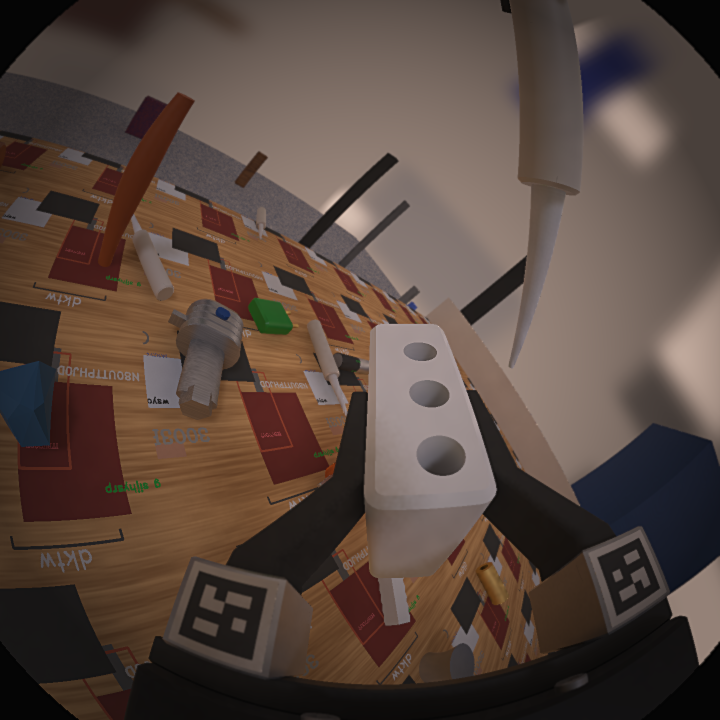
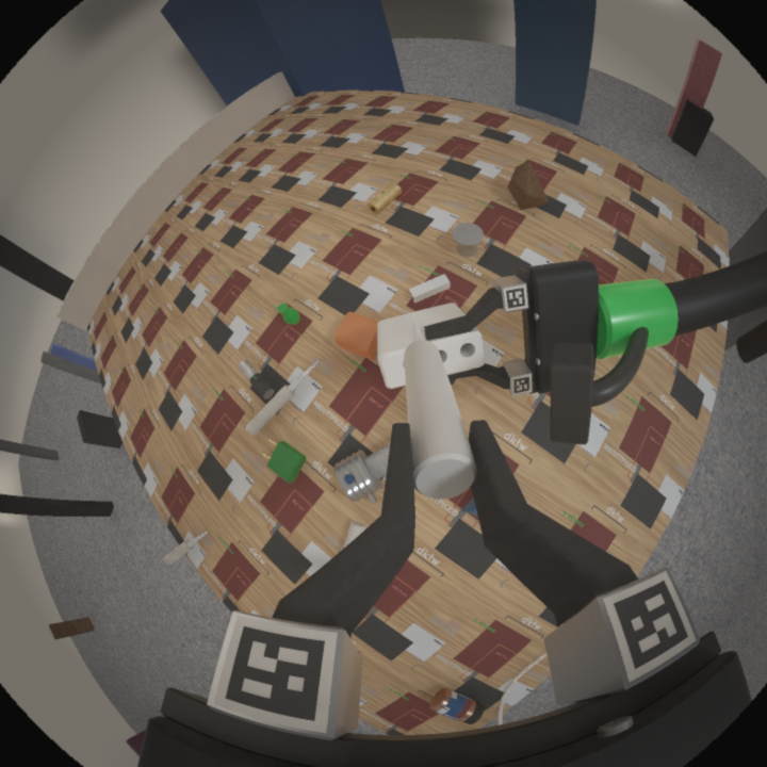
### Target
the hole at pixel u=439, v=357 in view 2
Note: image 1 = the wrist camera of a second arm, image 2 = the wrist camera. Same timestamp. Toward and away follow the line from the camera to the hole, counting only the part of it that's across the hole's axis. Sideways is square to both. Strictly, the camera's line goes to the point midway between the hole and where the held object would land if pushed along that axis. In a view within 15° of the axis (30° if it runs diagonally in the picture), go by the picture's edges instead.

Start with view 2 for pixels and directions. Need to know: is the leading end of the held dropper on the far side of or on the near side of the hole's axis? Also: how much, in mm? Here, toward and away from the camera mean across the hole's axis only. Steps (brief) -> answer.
View 2: leading end at (414,322), hole at (439,357)
View 1: leading end at (510,366), hole at (429,393)
Let g be the gap along the axis, d the offset away from view 2's camera, and s the offset to the right in view 2
s ≈ -6.7 mm
In view 2 it looks -25.7 mm out along the axis: 0.46 g + 0.89 d + 0.03 s = -25.7
In view 1 it looks 11.3 mm out along the axis: 0.75 g - 0.24 d - 0.61 s = 11.3
Solving: g = 0.4 mm, d = -28.8 mm
So: 28.8 mm to the near side
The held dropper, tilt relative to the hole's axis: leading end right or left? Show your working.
Leading end at (414,322)
50 mm back along its center line: (421,354)
If it were straight, that would be at (426,356)
The difference has a component of 3.5 px left
At about 2.14 px/mm, that's 3.5 / 2.14 = 1.6 mm
Its tail end leans asin(1.6 / 50) = 2° that way, so its leading end points right
So: right
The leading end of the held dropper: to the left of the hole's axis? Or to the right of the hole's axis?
left
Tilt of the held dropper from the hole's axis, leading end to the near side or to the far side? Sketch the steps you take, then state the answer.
Leading end at (414,322)
50 mm back along its center line: (421,354)
If it were straight, that would be at (426,356)
The difference has a component of 4.5 px to the near side
At about 1.92 px/mm, that's 4.5 / 1.92 = 2.3 mm
Its tail end leans asin(2.3 / 50) = 3° that way, so its leading end points to the far side
So: far side
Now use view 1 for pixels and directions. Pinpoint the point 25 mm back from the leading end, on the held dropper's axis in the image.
(532,288)
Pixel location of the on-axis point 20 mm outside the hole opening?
(438,323)
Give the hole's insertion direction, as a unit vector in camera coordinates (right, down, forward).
[0.04, 0.82, 0.57]
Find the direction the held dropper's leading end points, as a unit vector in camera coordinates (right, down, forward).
[0.00, 0.84, 0.54]
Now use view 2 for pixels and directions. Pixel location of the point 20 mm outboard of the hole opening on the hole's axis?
(445,371)
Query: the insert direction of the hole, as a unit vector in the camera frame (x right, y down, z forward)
[-0.02, -0.50, 0.86]
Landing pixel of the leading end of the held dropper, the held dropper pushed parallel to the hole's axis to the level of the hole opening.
(414,322)
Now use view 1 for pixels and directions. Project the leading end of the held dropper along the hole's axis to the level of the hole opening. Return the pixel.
(510,367)
